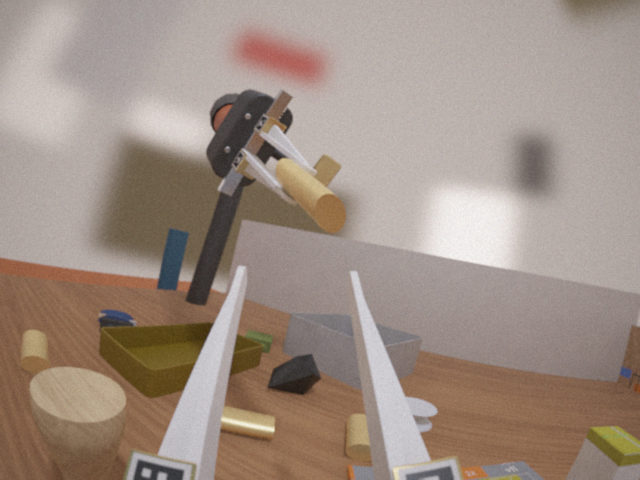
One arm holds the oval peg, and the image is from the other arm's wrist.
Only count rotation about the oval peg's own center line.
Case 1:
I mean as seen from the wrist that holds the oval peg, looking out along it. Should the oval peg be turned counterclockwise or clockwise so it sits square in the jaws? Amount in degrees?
26° clockwise
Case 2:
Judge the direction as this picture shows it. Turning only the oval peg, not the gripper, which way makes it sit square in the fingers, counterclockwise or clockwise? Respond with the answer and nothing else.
Counterclockwise
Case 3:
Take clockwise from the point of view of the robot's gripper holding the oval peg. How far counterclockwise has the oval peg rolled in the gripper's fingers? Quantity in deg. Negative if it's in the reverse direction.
26
